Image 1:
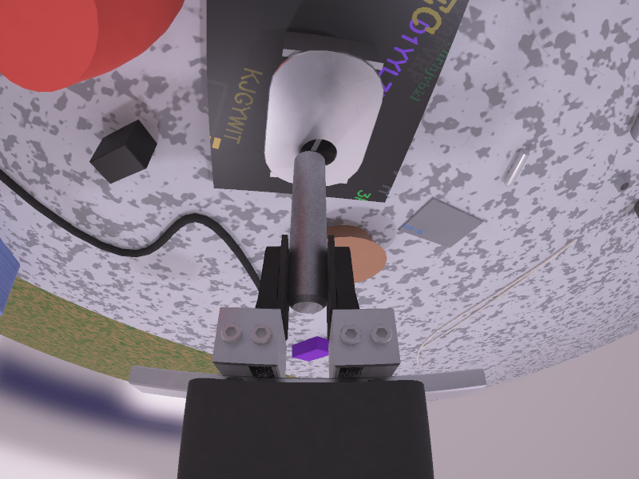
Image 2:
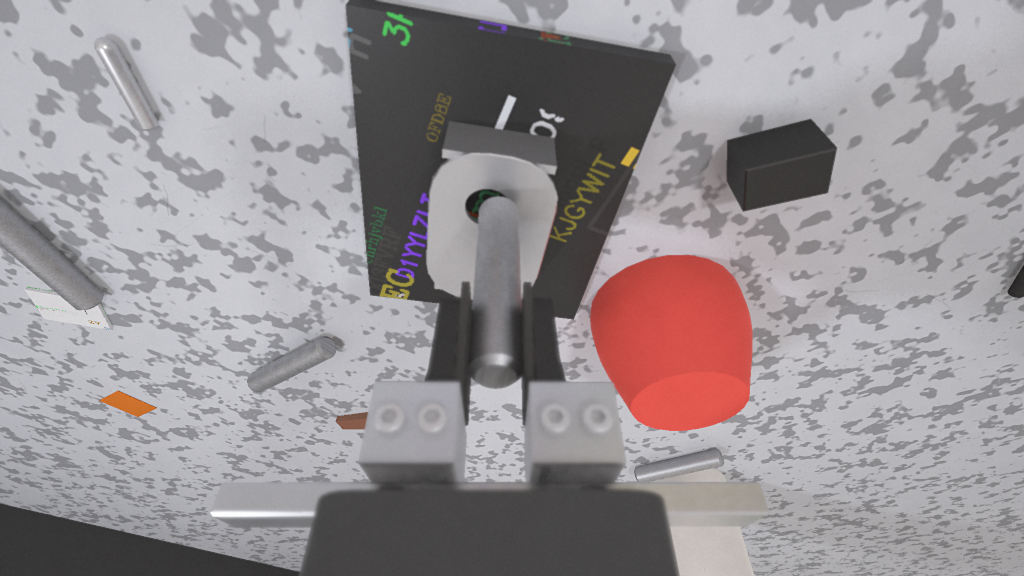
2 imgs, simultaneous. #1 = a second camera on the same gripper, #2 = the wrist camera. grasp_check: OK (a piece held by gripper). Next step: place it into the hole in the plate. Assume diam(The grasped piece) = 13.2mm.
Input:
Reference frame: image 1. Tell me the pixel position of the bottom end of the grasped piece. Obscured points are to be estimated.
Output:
[309, 159]
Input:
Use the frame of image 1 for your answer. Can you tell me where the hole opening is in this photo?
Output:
[318, 153]
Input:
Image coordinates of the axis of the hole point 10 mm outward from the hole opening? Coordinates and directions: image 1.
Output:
[319, 169]
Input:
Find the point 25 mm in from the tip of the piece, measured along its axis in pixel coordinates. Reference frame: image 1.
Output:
[308, 204]
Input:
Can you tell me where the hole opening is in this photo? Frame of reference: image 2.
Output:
[487, 208]
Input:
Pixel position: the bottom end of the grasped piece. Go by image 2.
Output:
[498, 210]
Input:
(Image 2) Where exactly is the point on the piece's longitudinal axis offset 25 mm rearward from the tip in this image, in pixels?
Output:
[497, 258]
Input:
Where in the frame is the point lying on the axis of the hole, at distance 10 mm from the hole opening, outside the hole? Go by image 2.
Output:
[486, 226]
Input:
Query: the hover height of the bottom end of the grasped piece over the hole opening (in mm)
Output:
2.7
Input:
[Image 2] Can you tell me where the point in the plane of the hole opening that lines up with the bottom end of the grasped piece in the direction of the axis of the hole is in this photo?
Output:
[499, 205]
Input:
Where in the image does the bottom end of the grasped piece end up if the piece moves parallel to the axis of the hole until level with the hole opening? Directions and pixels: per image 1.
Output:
[309, 155]
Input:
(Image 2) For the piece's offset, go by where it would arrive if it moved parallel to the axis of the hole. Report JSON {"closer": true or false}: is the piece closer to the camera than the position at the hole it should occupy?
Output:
{"closer": true}
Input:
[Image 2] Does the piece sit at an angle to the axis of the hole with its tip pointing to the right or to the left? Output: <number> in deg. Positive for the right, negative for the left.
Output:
-1.3
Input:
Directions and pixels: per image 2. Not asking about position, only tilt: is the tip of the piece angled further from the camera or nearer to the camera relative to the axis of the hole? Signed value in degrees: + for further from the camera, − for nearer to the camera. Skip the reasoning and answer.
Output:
+2.1
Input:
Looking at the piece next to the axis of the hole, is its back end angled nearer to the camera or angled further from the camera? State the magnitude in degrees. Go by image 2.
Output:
2.1° nearer
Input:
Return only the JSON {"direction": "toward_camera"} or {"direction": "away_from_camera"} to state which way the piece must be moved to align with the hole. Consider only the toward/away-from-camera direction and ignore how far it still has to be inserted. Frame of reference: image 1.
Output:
{"direction": "toward_camera"}
